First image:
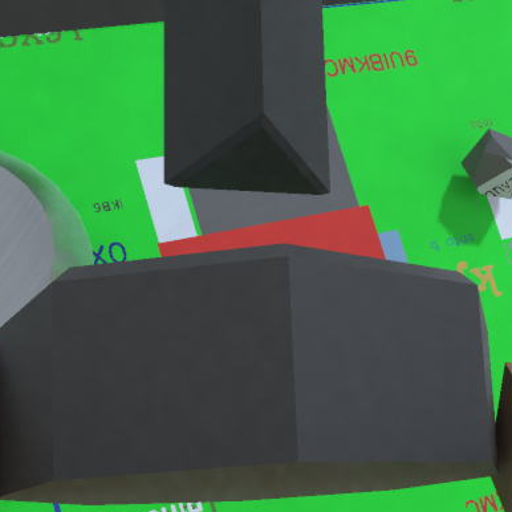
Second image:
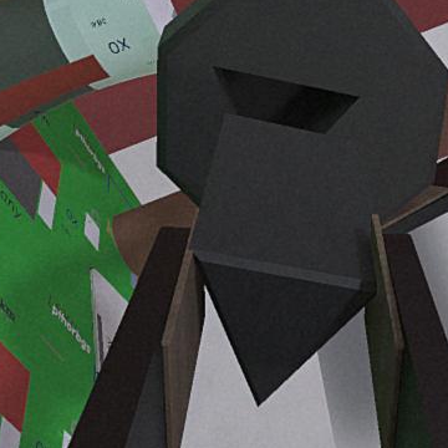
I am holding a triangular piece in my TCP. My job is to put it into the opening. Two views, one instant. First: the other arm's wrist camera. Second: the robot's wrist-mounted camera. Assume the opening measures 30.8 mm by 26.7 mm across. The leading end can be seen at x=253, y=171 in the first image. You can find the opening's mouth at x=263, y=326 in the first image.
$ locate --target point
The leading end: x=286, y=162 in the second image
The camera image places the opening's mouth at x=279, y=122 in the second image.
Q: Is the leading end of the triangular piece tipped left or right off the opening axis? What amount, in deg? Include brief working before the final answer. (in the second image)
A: Leading end at x=286, y=162
50 mm back along its center line: x=280, y=291
If it were straight, that would be at x=308, y=291
The difference has a component of 27.6 px left
At about 7.51 px/mm, that's 27.6 / 7.51 = 3.7 mm
Its tail end leans asin(3.7 / 50) = 4° that way, so its leading end points right
=> 4° right
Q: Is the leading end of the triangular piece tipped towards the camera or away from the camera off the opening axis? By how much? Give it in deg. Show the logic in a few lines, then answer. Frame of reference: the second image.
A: Leading end at x=286, y=162
50 mm back along its center line: x=280, y=291
If it were straight, that would be at x=308, y=291
The difference has a component of 4.3 px towards the camera
At about 6.52 px/mm, that's 4.3 / 6.52 = 0.7 mm
Its tail end leans asin(0.7 / 50) = 1° that way, so its leading end points away from the camera
=> 1° away
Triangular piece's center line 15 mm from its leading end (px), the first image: x=251, y=78
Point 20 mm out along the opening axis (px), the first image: x=257, y=190
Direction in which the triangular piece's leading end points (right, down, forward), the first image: [0.06, 0.97, -0.23]
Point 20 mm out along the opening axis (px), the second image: x=284, y=154
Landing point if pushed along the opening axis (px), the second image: x=280, y=124
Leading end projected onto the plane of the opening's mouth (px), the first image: x=260, y=326
